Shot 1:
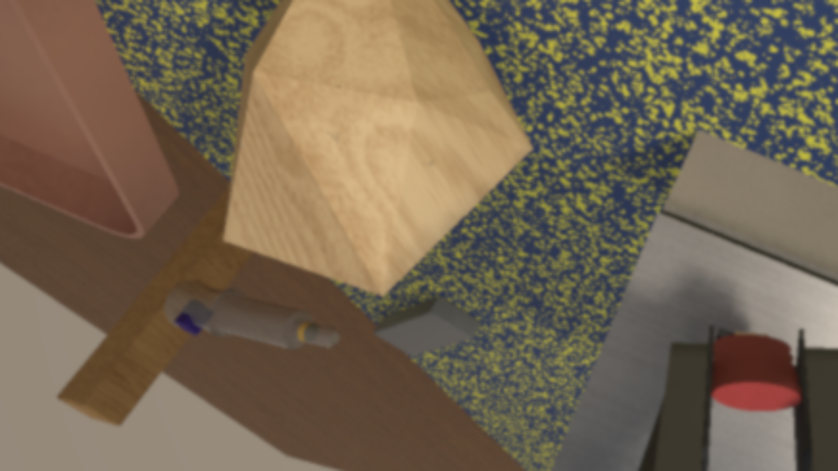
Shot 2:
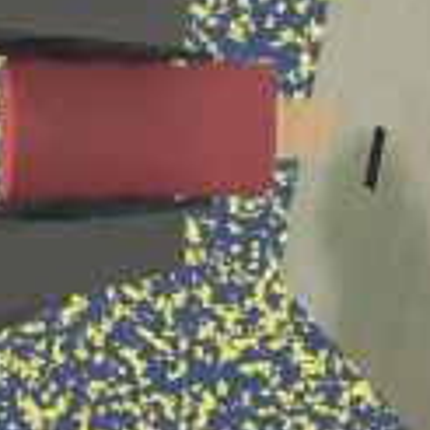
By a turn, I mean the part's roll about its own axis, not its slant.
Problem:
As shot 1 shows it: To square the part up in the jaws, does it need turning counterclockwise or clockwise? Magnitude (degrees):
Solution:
1° counterclockwise
